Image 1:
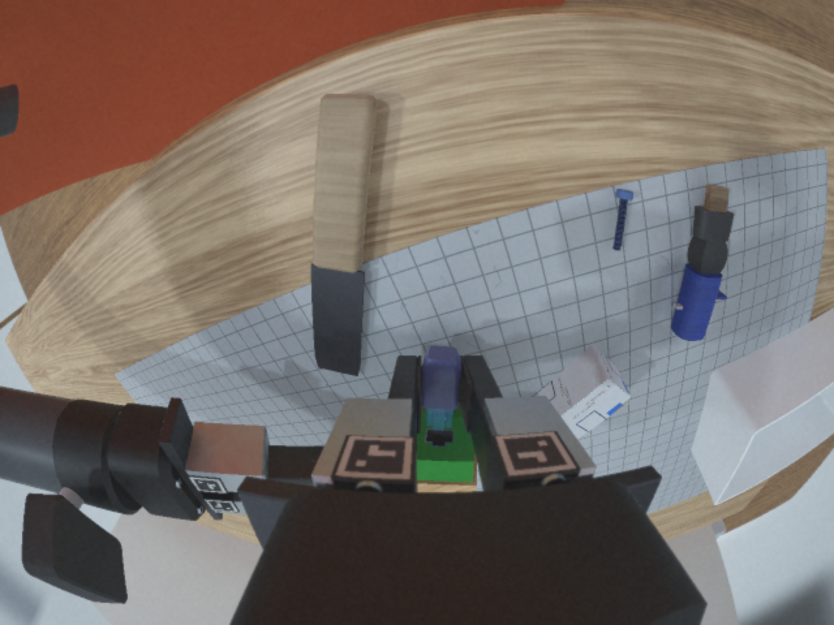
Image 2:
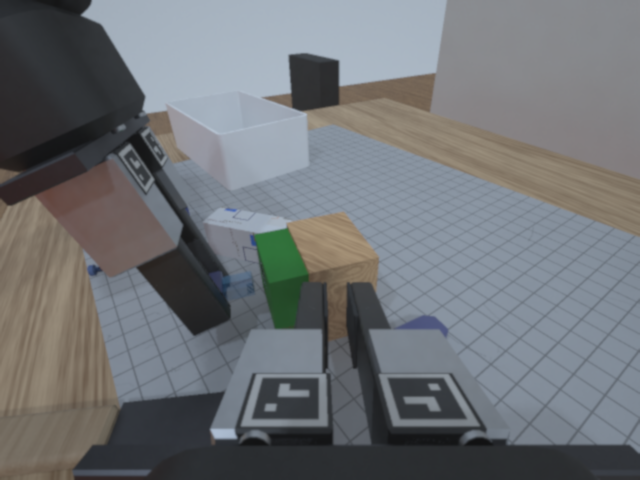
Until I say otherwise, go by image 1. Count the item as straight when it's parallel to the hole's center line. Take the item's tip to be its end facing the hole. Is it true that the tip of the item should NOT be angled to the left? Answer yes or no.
yes

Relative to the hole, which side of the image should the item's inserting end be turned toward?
Right

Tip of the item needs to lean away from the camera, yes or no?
Yes

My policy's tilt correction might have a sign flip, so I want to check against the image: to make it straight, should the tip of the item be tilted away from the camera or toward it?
The tip should be tilted away from the camera.

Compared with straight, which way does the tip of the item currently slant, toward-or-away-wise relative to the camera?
Toward the camera

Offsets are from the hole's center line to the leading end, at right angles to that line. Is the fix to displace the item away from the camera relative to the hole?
No

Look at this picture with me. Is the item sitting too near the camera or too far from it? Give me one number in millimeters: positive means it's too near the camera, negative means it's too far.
-4 mm

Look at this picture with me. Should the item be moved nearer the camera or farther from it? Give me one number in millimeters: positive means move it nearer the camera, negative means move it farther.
+4 mm
